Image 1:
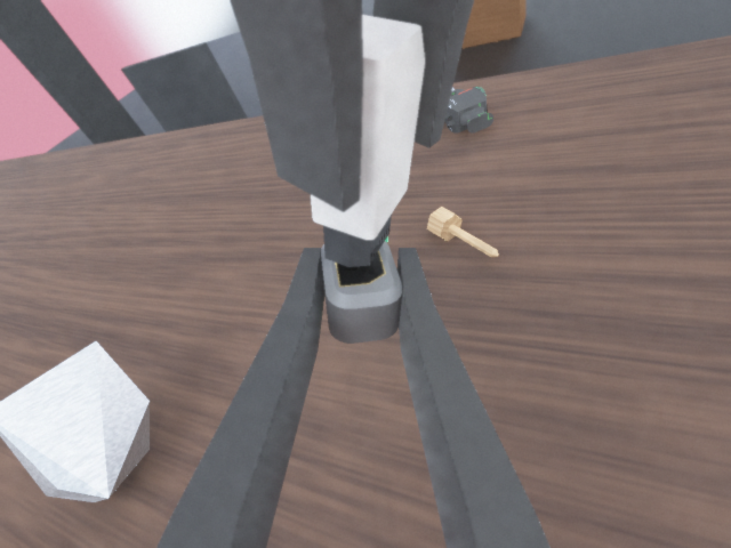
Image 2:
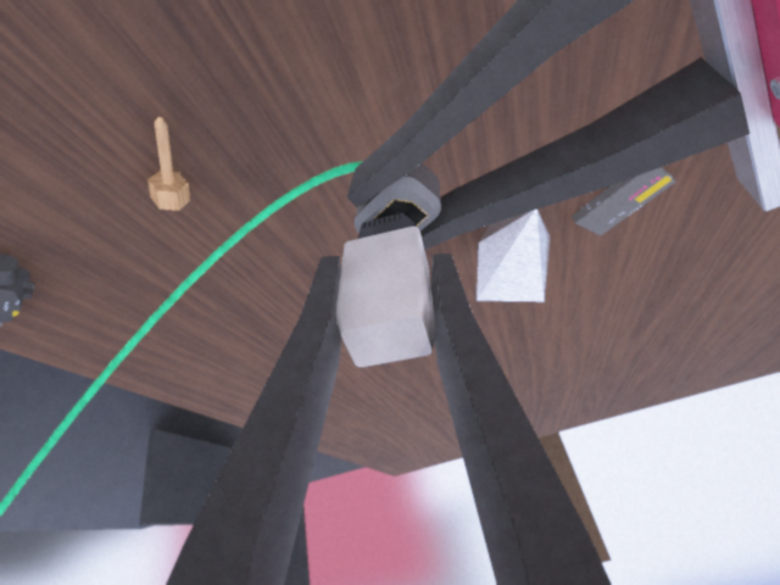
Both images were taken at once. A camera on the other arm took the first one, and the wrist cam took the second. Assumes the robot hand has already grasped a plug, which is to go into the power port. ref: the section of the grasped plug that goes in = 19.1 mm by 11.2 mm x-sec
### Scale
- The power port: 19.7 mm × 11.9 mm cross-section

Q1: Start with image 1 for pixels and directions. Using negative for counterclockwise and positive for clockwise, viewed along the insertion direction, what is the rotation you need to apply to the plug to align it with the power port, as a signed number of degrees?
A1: -34°
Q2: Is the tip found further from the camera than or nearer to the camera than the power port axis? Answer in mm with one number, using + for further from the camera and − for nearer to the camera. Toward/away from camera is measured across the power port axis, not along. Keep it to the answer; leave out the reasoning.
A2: 2.4
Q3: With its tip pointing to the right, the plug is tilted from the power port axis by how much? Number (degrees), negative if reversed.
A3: -1
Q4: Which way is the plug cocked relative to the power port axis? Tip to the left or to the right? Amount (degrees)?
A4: left, 1 deg
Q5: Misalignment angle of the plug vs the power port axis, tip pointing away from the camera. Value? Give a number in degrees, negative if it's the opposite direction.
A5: 6
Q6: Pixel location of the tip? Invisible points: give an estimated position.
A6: (360, 242)
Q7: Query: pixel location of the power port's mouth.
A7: (358, 258)
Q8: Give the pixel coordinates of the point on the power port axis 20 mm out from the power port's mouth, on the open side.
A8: (357, 193)
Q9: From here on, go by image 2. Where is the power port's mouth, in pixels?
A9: (394, 223)
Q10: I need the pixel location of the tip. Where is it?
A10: (386, 231)
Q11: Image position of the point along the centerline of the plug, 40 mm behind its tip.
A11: (387, 315)
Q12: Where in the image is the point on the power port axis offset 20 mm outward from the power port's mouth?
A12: (390, 262)
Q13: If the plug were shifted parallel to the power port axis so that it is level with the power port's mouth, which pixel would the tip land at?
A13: (387, 225)
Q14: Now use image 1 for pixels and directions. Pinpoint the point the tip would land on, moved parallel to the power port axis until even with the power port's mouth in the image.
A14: (360, 253)
